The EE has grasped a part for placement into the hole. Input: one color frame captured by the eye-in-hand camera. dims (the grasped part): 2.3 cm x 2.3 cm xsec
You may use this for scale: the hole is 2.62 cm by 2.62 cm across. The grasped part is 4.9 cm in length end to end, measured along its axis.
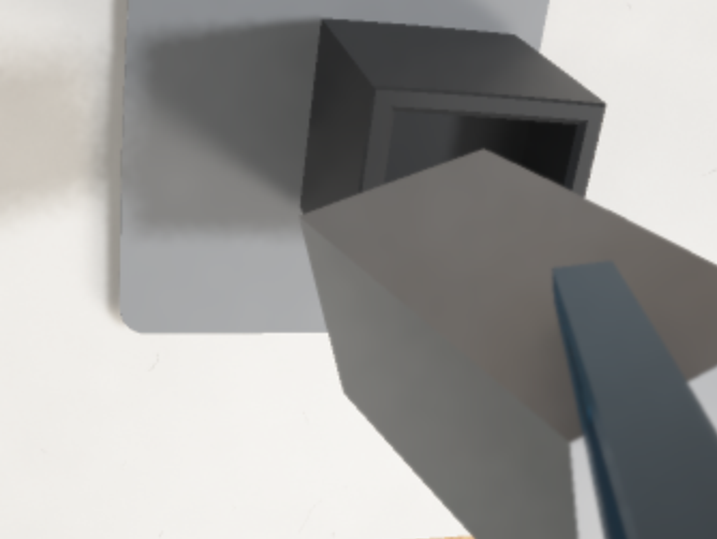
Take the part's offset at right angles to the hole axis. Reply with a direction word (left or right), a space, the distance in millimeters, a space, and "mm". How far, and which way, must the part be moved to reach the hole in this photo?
right 14.4 mm

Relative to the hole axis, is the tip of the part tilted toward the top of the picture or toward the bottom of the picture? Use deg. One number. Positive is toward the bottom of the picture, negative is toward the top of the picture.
6

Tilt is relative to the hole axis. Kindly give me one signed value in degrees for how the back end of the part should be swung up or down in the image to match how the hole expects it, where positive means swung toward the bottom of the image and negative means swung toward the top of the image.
+6°

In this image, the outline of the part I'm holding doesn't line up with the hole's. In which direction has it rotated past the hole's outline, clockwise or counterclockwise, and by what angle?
Counterclockwise, 18°.

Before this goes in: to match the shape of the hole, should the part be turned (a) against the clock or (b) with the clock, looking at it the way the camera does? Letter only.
b

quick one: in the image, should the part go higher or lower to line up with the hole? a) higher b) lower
b

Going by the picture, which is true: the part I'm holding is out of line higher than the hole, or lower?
higher

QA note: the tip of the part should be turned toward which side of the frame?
Right

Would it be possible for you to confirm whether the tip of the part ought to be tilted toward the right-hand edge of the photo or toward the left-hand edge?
It ought to be tilted toward the right-hand edge.
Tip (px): (412, 272)
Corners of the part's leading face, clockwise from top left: (298, 216), (483, 149), (509, 321), (343, 393)
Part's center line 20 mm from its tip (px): (505, 343)
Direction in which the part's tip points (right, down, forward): [-0.43, -0.39, 0.81]
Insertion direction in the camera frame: [-0.23, -0.52, 0.82]
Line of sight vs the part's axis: 35°
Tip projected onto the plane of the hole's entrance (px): (371, 199)
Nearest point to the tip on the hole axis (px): (528, 282)
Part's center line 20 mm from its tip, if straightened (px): (466, 370)
